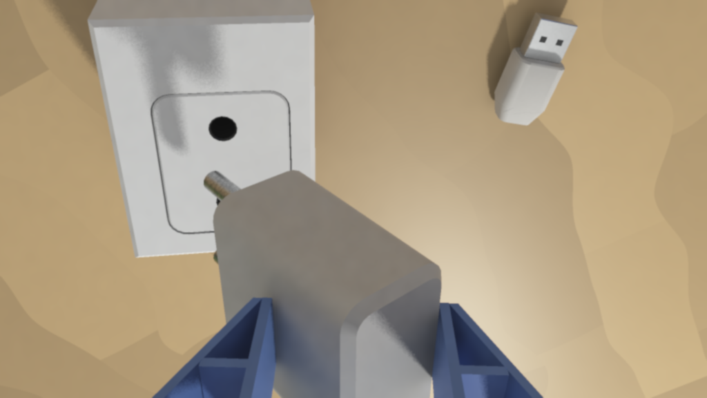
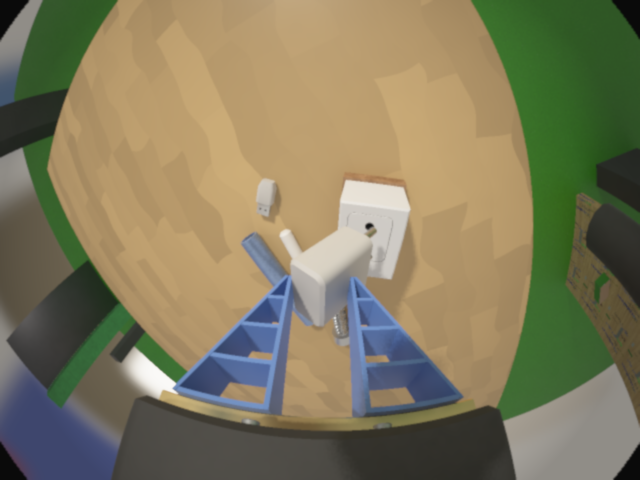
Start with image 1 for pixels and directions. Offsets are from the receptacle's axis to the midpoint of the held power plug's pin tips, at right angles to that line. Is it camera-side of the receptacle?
No.
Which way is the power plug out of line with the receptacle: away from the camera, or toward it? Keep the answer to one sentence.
It is out of line away from the camera.
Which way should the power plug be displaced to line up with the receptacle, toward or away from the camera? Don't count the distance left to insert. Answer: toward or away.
toward
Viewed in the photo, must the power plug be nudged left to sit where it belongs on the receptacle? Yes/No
No
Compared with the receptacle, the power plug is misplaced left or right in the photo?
Left
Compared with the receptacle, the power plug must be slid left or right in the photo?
Right
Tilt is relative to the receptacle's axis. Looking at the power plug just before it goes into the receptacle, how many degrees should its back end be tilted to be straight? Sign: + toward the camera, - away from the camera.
-5°
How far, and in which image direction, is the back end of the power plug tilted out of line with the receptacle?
31° to the right
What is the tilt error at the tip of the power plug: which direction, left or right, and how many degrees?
Left, 31°
